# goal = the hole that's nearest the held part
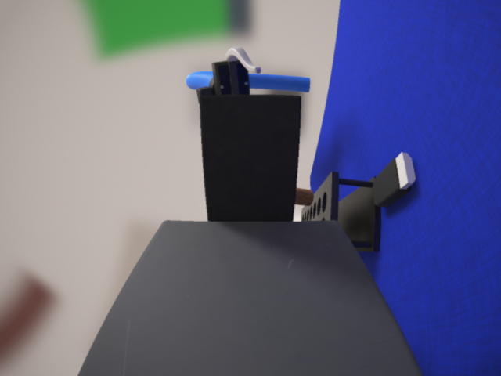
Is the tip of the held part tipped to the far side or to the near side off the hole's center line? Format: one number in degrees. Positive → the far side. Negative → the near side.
22
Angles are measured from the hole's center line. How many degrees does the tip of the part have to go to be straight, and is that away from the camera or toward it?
22°, toward the camera
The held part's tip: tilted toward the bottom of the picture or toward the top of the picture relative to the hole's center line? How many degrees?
down, 2°
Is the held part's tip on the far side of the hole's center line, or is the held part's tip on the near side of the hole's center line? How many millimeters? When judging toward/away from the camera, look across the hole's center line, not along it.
Can't tell exactly from this view: somewhere between 7.0 mm to the near side and 9.0 mm to the far side. I'd look again from closer, or from another side.
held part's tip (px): (309, 197)
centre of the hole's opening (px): (324, 202)
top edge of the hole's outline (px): (325, 191)
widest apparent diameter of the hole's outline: 21 px
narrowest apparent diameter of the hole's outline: 5 px
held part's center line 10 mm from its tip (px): (299, 196)
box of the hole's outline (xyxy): [321, 191, 326, 212]
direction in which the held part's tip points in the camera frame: [0.96, 0.13, 0.25]
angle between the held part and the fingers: 79°
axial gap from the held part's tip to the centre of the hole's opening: 12.3 mm
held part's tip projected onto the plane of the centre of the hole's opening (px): (323, 199)
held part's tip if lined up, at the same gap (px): (310, 200)
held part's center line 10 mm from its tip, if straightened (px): (298, 196)
